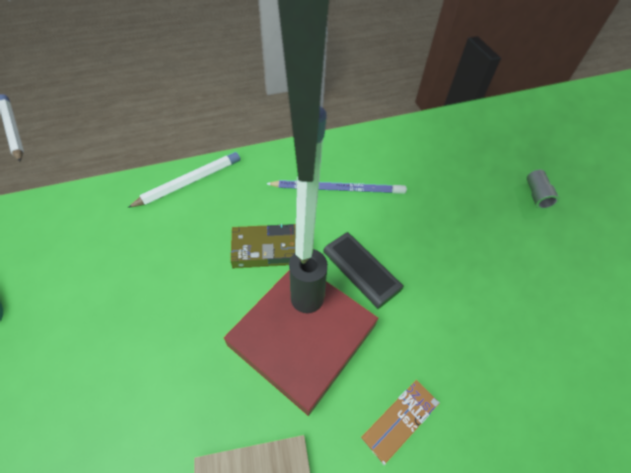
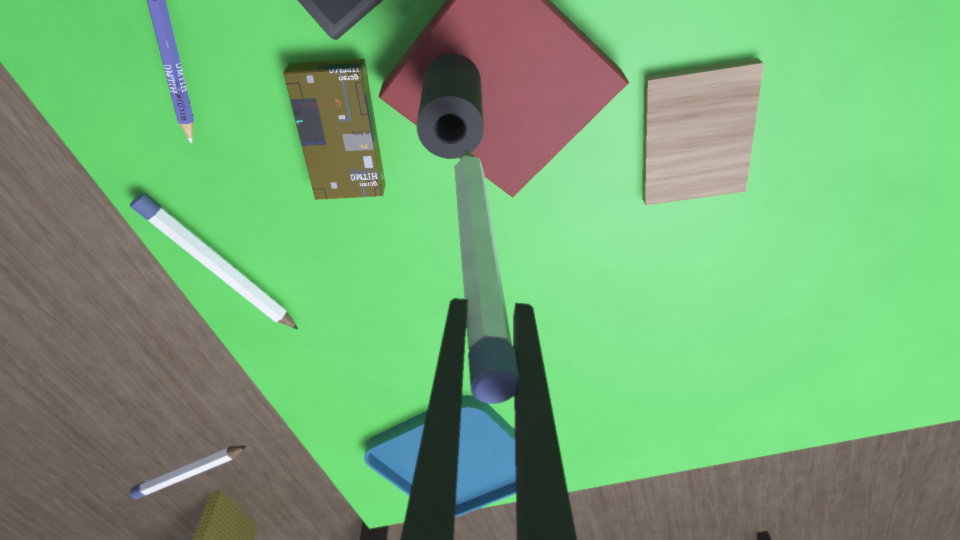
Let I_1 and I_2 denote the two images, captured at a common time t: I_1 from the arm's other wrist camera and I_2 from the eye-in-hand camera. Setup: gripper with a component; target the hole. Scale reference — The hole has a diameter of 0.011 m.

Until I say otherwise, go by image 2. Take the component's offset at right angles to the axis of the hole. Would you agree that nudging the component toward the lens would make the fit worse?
No
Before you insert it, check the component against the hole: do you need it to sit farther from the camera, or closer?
Closer
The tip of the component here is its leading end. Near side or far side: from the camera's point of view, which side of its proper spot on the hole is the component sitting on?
Far side
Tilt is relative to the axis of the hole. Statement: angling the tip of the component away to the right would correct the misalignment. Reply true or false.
true
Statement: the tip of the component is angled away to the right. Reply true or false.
false
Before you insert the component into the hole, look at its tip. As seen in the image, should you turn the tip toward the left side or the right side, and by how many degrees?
The right side, 3 degrees
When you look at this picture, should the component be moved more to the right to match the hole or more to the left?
left
